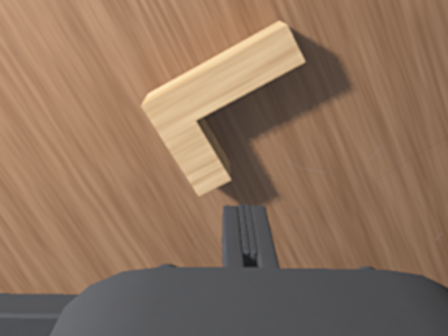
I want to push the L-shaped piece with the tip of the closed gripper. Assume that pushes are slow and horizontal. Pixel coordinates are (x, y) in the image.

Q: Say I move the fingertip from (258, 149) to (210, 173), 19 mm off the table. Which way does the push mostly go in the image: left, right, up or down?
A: left

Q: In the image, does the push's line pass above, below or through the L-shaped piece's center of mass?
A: Below it

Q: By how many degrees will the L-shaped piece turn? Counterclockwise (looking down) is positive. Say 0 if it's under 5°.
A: -18
